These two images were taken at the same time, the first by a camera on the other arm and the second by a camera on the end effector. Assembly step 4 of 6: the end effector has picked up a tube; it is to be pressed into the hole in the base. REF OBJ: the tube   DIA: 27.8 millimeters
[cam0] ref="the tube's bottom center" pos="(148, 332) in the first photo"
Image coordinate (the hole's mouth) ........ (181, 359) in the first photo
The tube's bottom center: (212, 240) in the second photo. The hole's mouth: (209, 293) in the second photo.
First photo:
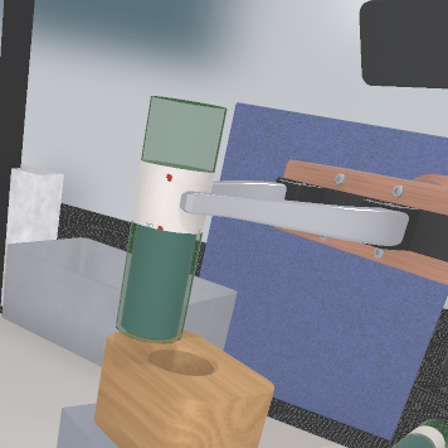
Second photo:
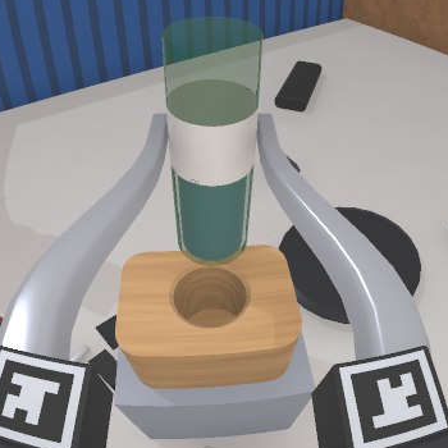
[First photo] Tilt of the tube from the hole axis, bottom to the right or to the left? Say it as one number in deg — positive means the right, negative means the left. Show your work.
Bottom at (148, 332)
50 mm back along its center line: (170, 208)
If it were straight, that would be at (171, 209)
The difference has a component of 1.2 px to the left
At about 2.63 px/mm, that's 1.2 / 2.63 = 0.5 mm
Its rear end leans asin(0.5 / 50) = 1° that way, so its bottom points to the right
=> 1
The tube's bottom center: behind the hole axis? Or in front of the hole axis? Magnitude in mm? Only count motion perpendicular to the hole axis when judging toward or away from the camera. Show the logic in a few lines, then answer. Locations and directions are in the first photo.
The first photo: bottom at (148, 332), hole at (181, 359)
The second photo: bottom at (212, 240), hole at (209, 293)
Let g be the gap along the axis, d the offset away from the first photo's camera, and s the offset to the right in the first photo
s ≈ -15.8 mm
In the first photo it looks 8.0 mm out along the axis: 0.93 g + 0.37 d + 0.01 s = 8.0
In the second photo it looks 2.6 mm across the axis (right is positive): 0.78 d - 0.62 s = 2.6
Solving: g = 12.4 mm, d = -9.2 mm
=> in front, 9.2 mm
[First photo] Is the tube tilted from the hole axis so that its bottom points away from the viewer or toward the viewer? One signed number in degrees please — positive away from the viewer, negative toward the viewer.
-2
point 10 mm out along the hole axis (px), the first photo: (186, 338)
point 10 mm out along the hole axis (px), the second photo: (208, 280)
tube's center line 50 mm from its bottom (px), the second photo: (212, 142)
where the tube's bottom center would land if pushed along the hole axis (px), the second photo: (213, 257)
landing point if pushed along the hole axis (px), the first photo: (143, 360)
